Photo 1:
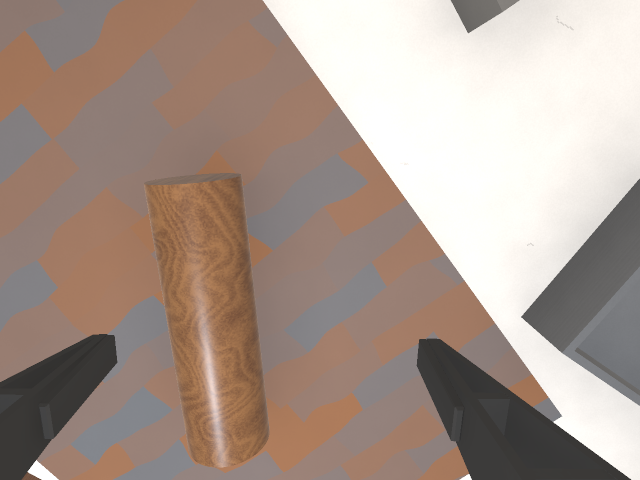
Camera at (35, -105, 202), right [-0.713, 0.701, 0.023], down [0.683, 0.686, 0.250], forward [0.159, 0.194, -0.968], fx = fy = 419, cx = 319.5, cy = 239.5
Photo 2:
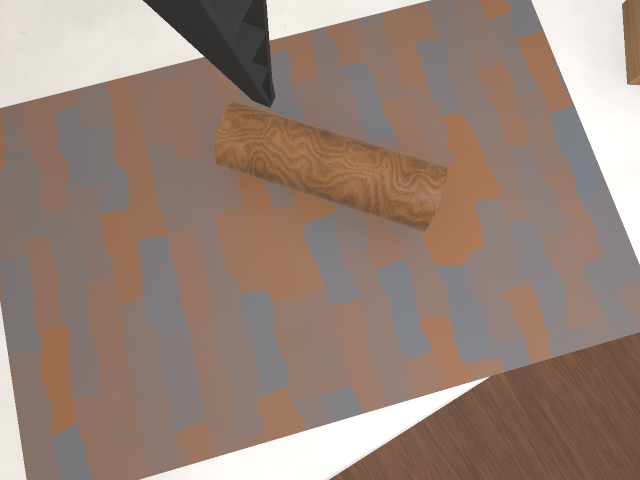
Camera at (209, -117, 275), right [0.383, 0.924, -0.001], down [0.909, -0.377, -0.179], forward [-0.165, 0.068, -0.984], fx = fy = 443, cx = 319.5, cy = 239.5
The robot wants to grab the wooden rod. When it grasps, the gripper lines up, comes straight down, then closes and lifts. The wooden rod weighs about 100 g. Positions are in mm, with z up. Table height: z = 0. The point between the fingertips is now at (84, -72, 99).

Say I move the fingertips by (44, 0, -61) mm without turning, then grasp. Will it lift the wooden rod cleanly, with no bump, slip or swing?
No

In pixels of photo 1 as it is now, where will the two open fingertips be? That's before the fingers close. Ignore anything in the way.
(113, 343) and (304, 345)

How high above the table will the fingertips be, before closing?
39 mm

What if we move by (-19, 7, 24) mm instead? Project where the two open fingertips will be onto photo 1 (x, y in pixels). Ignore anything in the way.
(149, 371) and (533, 375)

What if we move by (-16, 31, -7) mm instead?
(245, 368) and (518, 371)

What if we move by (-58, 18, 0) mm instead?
(317, 246) and (629, 252)
